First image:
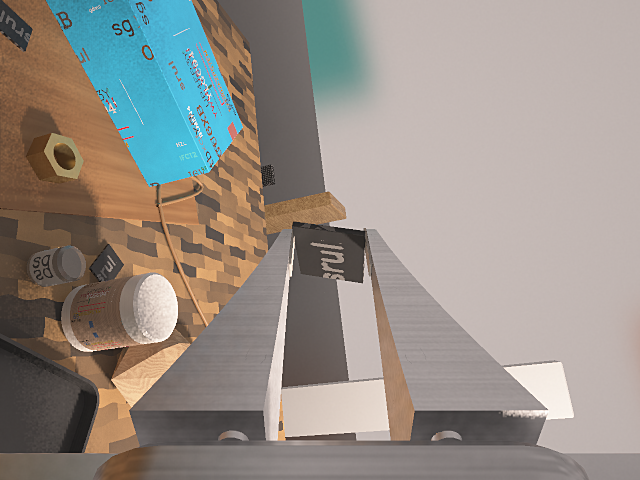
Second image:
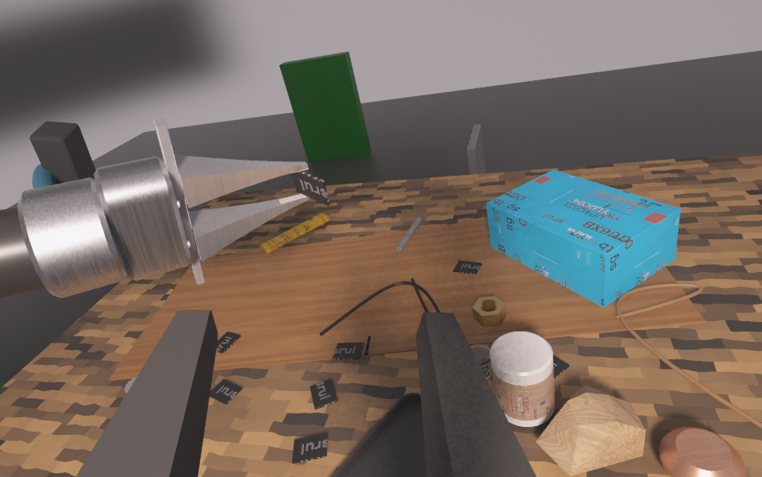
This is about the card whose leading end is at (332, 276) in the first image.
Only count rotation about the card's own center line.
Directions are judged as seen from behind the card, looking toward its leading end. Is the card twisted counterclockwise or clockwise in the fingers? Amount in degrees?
12° clockwise
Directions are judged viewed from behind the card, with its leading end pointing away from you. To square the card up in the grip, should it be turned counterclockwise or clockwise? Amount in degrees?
12° counterclockwise
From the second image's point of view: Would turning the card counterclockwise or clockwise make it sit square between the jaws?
Clockwise
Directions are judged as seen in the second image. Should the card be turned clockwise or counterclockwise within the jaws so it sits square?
Clockwise
